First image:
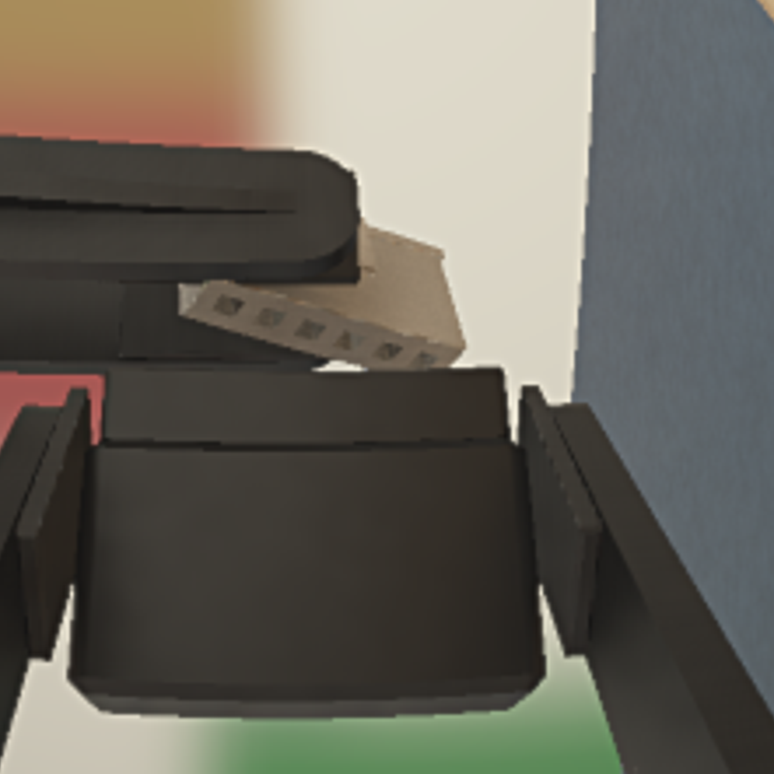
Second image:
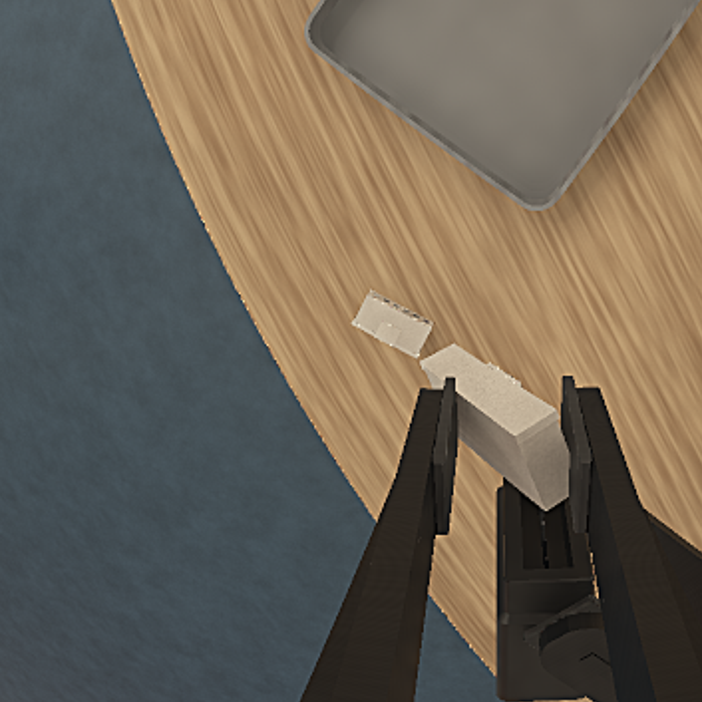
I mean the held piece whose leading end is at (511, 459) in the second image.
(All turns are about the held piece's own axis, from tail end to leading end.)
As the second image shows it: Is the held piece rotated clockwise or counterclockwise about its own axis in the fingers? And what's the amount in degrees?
Counterclockwise, 31°
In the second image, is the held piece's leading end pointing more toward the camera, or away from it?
Away
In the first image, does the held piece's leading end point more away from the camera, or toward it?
Toward
